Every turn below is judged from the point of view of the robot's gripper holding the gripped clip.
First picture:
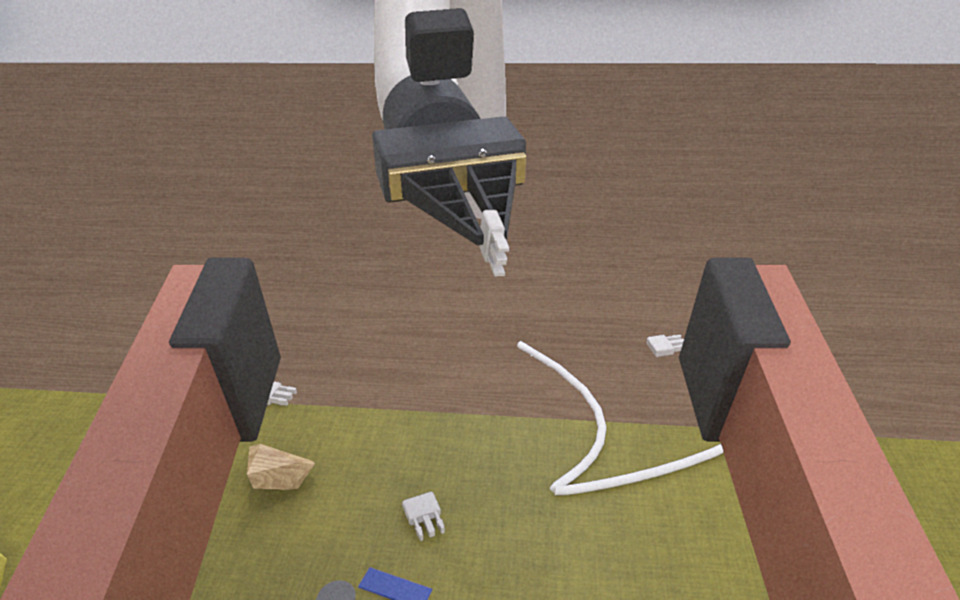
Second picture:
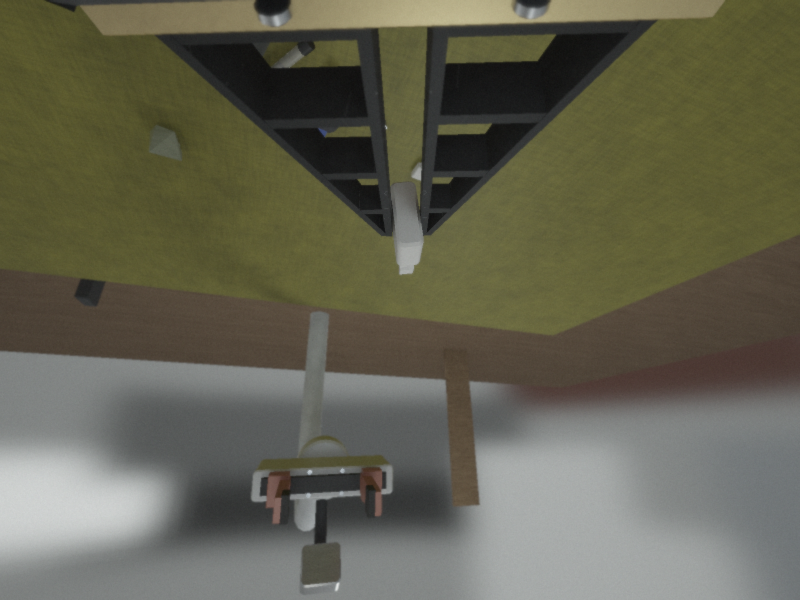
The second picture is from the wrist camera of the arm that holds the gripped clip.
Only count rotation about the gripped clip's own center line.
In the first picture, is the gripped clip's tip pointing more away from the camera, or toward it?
Toward
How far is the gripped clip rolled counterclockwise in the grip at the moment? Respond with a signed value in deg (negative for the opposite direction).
6
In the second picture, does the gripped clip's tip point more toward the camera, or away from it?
Away
